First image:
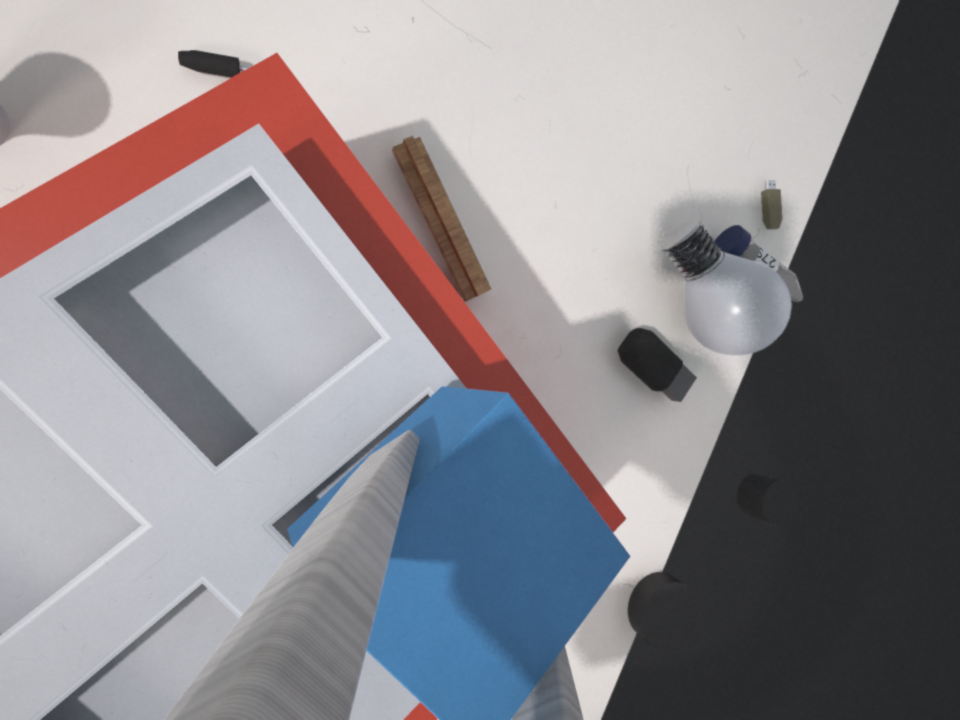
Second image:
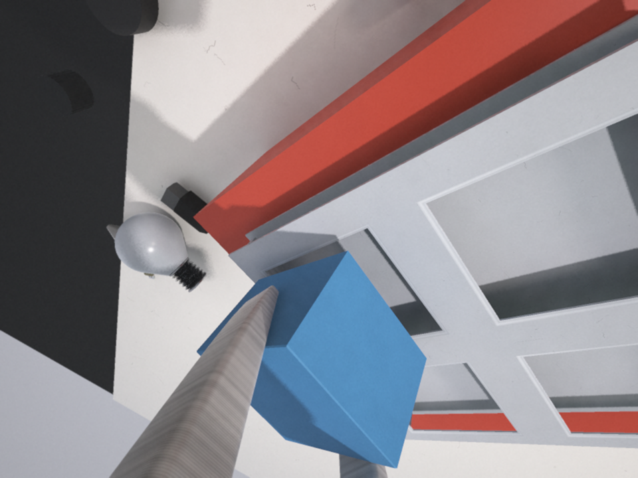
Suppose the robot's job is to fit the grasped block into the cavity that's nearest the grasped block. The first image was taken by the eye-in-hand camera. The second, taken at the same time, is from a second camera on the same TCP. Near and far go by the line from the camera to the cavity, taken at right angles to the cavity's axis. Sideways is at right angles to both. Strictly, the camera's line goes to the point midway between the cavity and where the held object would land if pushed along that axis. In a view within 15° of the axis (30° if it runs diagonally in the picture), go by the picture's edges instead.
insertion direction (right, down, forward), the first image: [-0.32, -0.01, 0.95]
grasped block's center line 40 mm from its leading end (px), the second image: (291, 395)
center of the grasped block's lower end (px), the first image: (430, 519)
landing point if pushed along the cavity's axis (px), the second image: (340, 303)
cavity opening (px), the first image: (414, 525)
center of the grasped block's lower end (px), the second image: (336, 315)
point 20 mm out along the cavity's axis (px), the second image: (336, 336)
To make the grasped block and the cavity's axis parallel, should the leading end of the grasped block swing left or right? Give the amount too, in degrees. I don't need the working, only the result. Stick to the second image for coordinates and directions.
left, 8°
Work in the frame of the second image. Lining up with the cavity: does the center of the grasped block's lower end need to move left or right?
right
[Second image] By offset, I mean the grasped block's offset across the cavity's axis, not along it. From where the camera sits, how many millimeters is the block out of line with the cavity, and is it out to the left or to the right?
3 mm, to the left
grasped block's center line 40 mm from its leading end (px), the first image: (489, 567)
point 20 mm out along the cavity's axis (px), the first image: (426, 549)
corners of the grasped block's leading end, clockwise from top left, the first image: (287, 528), (441, 386), (542, 513), (419, 658)
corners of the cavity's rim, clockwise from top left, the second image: (264, 272), (367, 229), (442, 331), (336, 349)
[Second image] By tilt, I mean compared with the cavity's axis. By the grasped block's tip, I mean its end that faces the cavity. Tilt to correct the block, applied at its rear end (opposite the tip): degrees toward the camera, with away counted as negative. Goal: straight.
3°
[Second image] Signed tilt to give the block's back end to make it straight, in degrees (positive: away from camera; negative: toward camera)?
-3°
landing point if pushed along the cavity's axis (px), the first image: (426, 512)
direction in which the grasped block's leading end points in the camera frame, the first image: [-0.45, 0.02, 0.89]
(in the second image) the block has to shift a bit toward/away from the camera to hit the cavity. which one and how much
toward, 4 mm
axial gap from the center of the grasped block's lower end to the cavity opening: 7 mm
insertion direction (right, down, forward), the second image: [0.32, -0.59, 0.74]
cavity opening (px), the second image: (348, 300)
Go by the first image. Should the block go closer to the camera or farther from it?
Farther
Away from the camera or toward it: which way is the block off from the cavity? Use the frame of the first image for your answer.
toward
